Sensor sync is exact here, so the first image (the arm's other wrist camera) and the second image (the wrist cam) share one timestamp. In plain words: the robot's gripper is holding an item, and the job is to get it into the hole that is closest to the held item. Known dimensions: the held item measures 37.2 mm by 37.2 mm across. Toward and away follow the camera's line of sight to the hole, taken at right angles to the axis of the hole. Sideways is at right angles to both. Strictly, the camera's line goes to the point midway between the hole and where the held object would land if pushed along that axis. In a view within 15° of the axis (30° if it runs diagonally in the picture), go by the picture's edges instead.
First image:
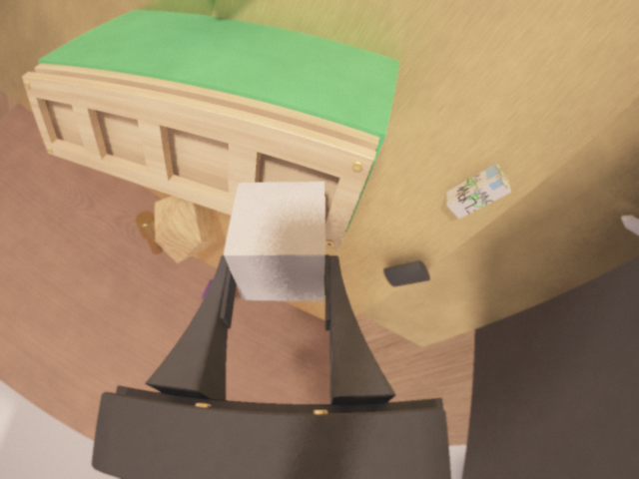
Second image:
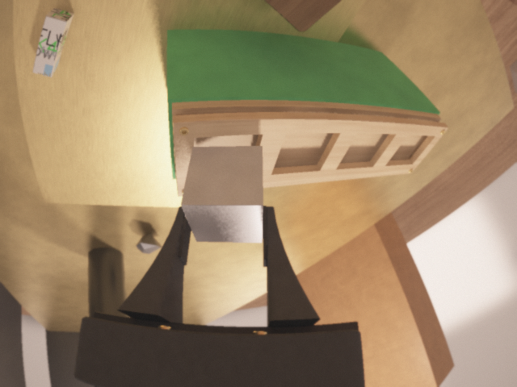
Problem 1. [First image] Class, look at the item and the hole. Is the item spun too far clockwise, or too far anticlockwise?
anticlockwise
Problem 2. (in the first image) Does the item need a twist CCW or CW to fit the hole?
It needs an 11° twist CW.
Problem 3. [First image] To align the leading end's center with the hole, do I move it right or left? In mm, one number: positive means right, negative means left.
0.2
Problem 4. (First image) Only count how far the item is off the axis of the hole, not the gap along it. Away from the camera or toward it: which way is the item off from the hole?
away
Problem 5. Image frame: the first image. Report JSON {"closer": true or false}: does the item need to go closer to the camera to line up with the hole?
{"closer": true}
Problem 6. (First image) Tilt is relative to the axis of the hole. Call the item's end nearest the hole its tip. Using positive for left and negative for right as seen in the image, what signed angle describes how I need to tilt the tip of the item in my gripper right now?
-15°
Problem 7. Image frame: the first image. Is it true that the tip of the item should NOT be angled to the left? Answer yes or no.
yes
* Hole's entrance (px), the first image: (292,194)
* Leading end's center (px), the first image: (284,210)
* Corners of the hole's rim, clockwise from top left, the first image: (256,151), (340,177), (322,232), (252,209)
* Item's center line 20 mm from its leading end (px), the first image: (281,244)
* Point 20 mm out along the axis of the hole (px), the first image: (278,224)
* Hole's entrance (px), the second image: (225,159)
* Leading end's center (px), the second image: (229,169)
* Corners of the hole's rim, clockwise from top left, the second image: (193,137), (263,134), (251,176), (193,182)
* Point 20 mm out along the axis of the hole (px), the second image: (232,185)
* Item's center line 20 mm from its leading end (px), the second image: (227,197)
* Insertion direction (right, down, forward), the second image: [-0.25, -0.81, 0.52]
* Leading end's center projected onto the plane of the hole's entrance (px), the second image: (226,157)
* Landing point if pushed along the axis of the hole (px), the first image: (290,197)
